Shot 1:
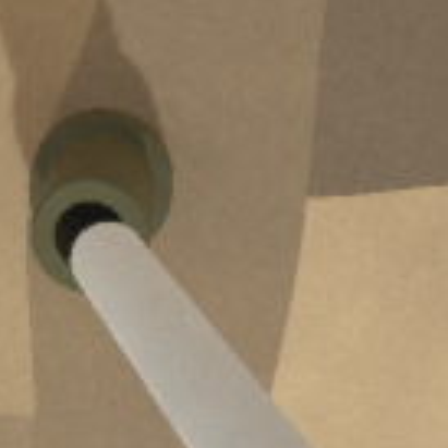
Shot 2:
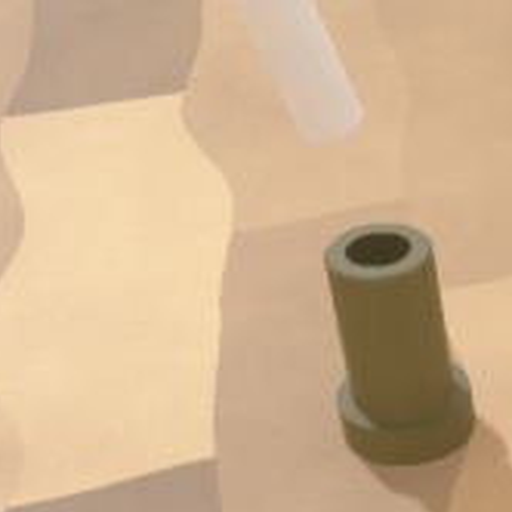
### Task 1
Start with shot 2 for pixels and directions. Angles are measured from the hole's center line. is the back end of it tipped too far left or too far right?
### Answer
left

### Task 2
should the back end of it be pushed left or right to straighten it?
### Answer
right

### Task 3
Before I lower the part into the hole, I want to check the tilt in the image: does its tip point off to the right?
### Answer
Yes

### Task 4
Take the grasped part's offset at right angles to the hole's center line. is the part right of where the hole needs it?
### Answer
no

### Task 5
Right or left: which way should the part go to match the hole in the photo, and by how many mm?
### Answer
Right, 2.6 mm

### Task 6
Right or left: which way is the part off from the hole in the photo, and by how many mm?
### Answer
Left, 2.6 mm

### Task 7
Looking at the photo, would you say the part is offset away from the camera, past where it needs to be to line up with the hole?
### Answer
No

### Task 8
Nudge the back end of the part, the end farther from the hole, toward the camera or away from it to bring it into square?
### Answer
Away from it

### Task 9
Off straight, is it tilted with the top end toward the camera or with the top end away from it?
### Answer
Top toward

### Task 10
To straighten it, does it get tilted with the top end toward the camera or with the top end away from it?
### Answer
Top away
